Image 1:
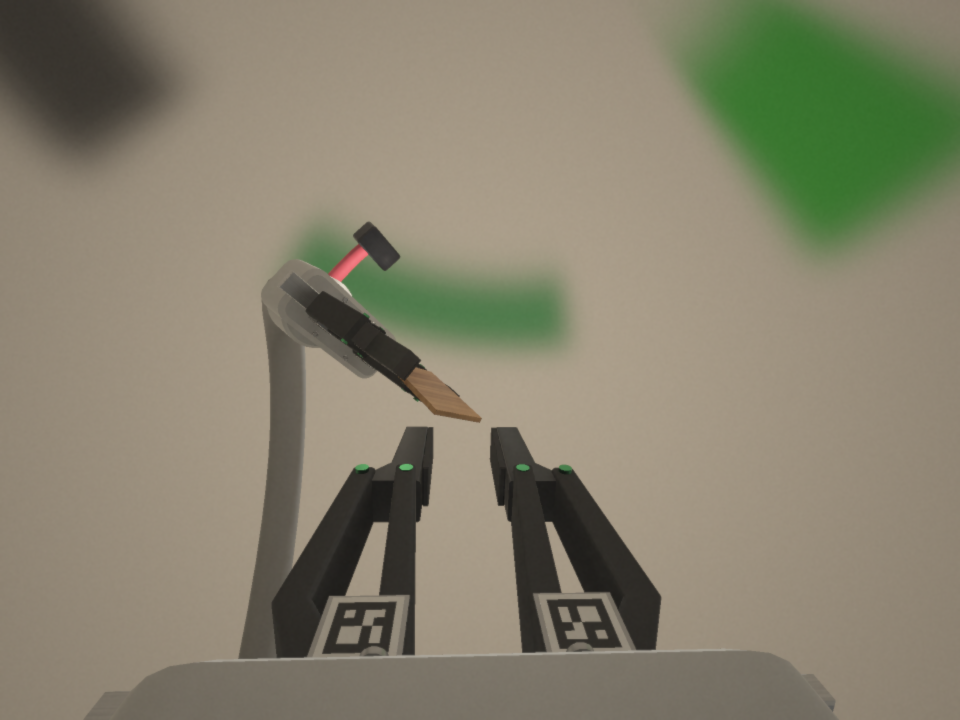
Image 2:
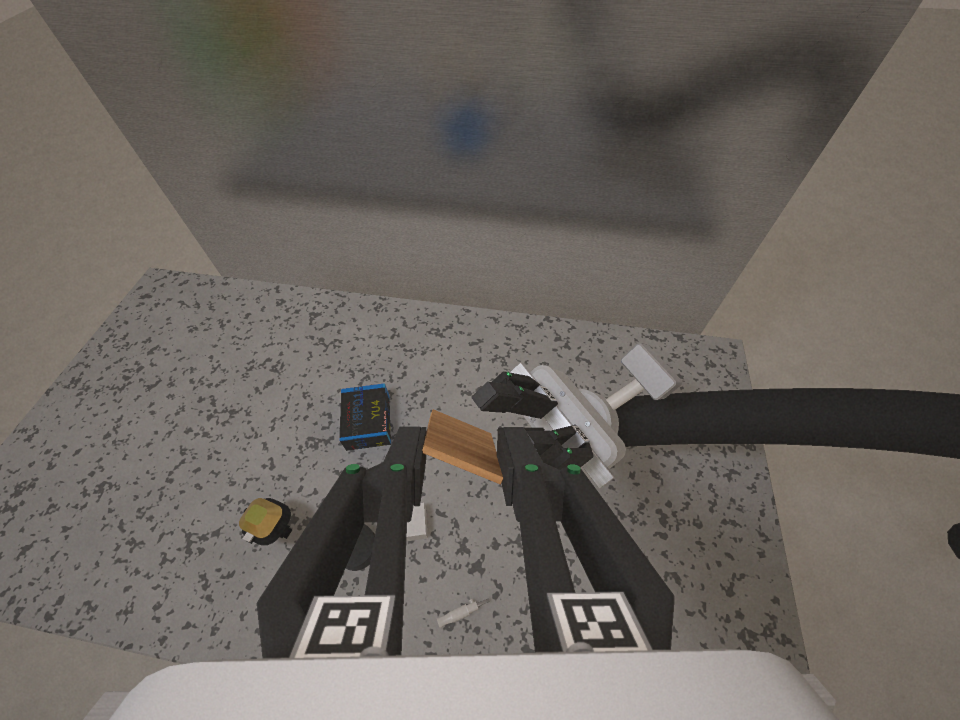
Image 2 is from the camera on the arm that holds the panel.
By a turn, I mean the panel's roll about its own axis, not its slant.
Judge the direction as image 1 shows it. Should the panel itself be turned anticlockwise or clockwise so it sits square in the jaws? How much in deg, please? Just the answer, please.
Clockwise, 22°
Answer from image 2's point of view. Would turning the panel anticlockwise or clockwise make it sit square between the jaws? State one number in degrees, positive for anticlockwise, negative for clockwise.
22
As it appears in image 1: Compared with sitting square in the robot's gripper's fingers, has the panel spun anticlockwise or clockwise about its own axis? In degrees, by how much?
Anticlockwise, 22°
